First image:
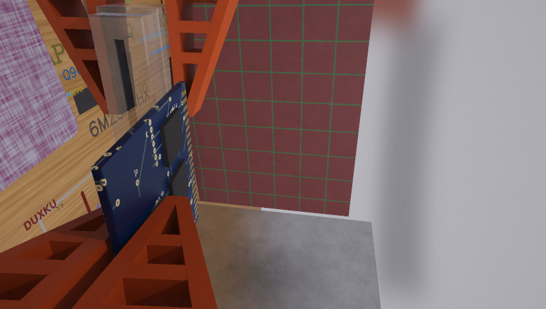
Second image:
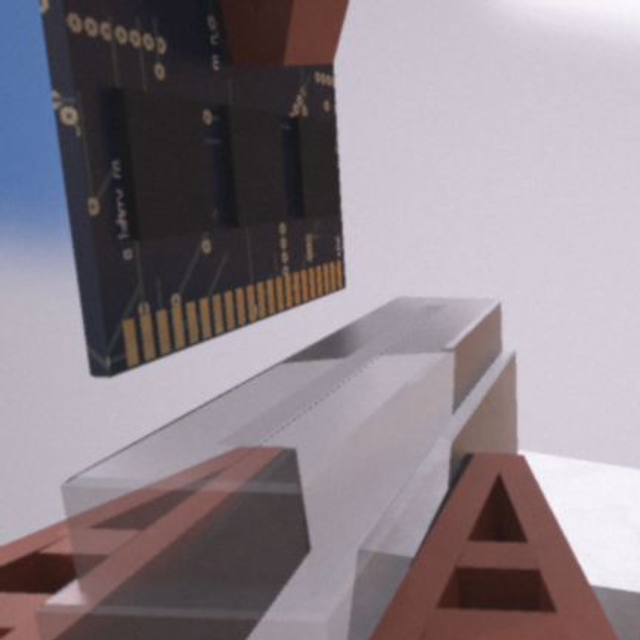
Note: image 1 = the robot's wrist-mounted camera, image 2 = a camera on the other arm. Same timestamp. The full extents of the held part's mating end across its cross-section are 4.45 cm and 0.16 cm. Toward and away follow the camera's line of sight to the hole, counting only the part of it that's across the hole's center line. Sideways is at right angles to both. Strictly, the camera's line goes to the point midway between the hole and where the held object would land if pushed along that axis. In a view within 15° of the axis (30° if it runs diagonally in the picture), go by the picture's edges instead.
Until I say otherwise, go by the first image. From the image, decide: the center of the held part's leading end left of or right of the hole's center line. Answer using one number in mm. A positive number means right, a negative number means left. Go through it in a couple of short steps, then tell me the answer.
Leading end at (190, 155), hole at (133, 123)
Gap along the axis ≈ 0.6 mm
Pushed straight in, it lands at (190, 154)
Its miss has a component of 64.3 px right
Scale that way ≈ 3.61 px/mm
Offset = 64.3 / 3.61 = 17.8 mm
=> 17.8

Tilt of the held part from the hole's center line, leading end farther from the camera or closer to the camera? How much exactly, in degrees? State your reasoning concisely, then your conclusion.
Leading end at (190, 155)
10 mm back along its center line: (180, 173)
If it were straight, that would be at (180, 173)
The difference has a component of 0.7 px farther from the camera
At about 3.17 px/mm, that's 0.7 / 3.17 = 0.2 mm
Its tail end leans asin(0.2 / 10) = 1° that way, so its leading end points closer to the camera
=> 1° closer
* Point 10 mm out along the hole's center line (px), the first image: (117, 138)
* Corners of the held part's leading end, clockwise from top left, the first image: (179, 82), (185, 82), (198, 214), (194, 214)
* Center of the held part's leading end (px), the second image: (253, 321)
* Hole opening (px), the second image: (367, 352)
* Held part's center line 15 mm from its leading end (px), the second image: (241, 173)
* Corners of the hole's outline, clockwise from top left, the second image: (214, 444), (426, 305), (446, 305), (252, 445)
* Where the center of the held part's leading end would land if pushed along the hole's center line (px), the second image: (254, 326)
